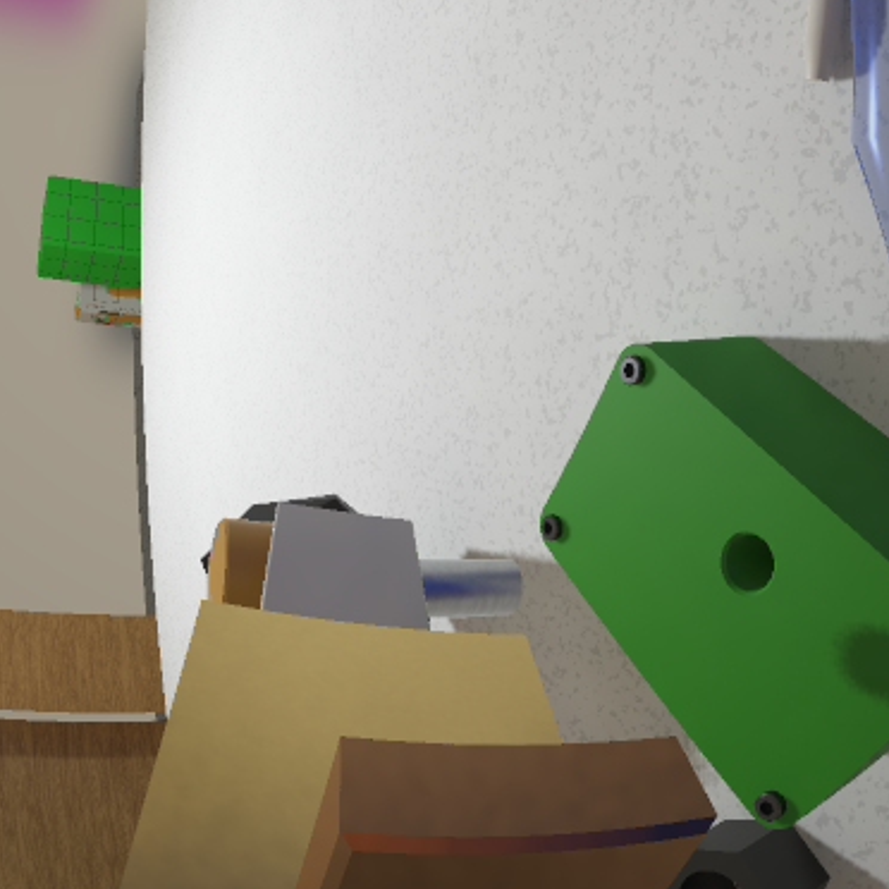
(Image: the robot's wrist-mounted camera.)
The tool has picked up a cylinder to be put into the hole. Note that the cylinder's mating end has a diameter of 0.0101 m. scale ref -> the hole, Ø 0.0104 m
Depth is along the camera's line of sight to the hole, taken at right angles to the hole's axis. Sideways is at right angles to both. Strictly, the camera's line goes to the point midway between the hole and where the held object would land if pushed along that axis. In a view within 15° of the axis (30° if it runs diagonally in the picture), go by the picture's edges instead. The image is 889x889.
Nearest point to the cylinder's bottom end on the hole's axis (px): (616, 608)
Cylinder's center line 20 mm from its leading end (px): (395, 588)
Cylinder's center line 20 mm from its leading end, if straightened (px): (401, 604)
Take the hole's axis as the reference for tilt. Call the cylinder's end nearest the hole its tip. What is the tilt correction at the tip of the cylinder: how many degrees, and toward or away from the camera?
6° away from the camera
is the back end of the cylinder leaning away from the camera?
yes
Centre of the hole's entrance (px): (747, 564)
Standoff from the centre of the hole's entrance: 29.8 mm
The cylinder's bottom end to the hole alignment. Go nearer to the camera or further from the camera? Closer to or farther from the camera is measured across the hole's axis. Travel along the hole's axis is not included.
Nearer
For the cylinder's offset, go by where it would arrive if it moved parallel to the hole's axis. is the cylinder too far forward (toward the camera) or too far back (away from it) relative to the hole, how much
too far back, 25.5 mm
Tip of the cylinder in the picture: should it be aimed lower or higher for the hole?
higher
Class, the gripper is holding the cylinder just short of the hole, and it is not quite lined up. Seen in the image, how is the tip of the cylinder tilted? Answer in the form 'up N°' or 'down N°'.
down 8°
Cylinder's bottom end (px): (507, 586)
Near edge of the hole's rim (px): (770, 556)
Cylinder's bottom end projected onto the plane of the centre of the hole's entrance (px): (636, 557)
